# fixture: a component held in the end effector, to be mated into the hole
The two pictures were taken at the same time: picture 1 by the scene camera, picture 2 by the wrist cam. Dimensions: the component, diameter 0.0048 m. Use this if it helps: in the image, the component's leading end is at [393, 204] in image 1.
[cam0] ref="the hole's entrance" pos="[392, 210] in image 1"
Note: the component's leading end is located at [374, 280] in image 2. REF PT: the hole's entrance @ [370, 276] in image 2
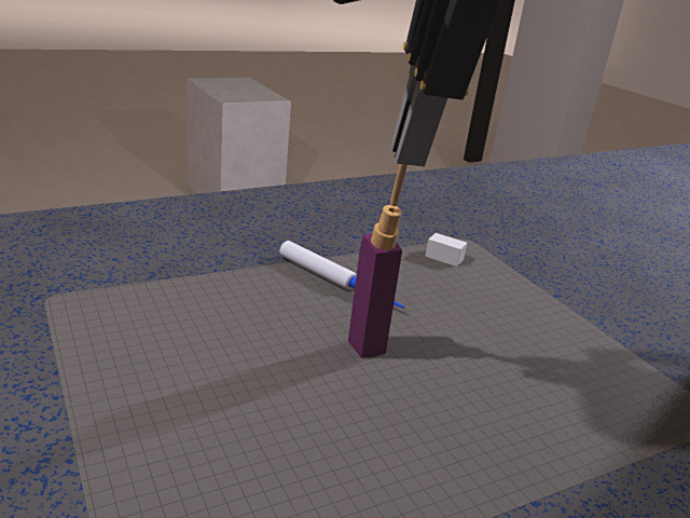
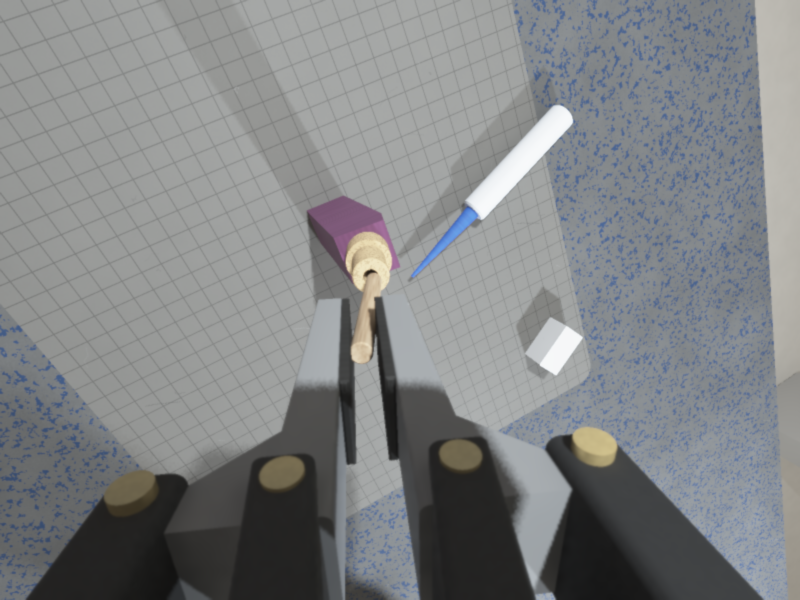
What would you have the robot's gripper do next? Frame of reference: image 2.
Tilt the component's rear end 5 degrees right and 5 degrees away from the camera, pivoting on its tip. Move the component 0.8 mm left. Then push it straight in.
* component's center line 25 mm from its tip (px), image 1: [401, 171]
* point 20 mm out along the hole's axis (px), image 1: [400, 182]
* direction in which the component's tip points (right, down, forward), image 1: [-0.14, 0.70, 0.70]
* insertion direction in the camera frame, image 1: [-0.20, 0.76, 0.61]
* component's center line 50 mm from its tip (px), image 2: [361, 352]
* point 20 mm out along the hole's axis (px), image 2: [374, 302]
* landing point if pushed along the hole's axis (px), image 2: [373, 275]
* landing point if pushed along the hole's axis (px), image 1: [392, 209]
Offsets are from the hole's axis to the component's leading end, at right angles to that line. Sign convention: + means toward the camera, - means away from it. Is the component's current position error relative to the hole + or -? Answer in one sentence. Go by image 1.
The error is -.
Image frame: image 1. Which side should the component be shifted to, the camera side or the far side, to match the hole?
The camera side, 0.7 mm.
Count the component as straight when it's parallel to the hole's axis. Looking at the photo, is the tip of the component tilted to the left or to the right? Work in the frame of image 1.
To the right.
